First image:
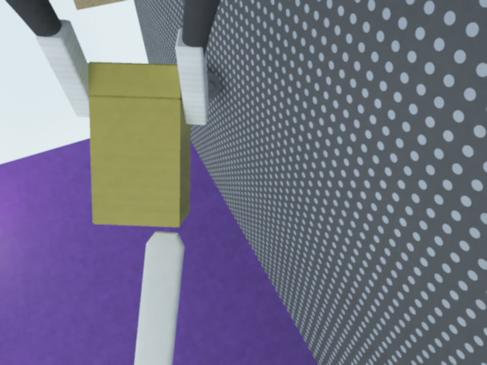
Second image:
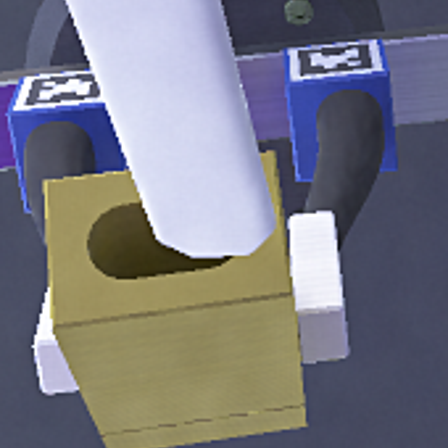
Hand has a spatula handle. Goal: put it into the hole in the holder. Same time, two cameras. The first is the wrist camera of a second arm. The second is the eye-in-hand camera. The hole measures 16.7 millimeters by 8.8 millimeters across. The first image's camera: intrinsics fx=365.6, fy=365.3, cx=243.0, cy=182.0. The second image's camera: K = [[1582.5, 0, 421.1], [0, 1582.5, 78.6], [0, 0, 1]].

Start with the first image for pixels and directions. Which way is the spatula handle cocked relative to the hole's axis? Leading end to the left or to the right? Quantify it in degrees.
6° right
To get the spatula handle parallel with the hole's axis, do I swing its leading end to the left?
yes
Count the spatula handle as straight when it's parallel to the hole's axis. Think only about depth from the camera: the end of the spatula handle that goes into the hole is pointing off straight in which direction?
Away from the camera
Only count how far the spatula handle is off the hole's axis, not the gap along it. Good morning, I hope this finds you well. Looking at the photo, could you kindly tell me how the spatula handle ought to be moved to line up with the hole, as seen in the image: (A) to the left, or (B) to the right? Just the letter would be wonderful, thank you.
A
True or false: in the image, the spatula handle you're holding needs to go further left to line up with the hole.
True
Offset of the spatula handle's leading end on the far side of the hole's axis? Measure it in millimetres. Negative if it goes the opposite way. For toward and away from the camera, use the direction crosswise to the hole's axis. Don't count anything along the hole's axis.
2.9
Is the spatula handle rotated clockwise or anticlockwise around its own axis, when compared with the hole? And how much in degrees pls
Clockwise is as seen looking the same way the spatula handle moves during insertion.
8° clockwise
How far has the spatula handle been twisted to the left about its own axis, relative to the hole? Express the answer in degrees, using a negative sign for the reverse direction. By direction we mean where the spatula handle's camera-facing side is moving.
-8
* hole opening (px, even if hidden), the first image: [144, 218]
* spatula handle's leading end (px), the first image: [166, 232]
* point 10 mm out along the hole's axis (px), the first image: [145, 249]
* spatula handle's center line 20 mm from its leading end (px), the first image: [160, 293]
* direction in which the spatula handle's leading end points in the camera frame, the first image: [0.11, -0.99, -0.04]
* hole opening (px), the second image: [166, 236]
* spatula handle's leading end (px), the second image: [221, 245]
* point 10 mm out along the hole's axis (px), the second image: [156, 195]
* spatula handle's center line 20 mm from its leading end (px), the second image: [187, 136]
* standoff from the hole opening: 5.8 mm
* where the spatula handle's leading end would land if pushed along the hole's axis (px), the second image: [225, 267]
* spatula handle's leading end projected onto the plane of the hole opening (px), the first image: [166, 215]
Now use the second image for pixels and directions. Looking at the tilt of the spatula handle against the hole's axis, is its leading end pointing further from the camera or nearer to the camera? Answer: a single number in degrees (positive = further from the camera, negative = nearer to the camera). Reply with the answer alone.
-7
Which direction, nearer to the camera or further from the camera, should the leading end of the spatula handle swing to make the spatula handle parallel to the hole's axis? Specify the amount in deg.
7° further
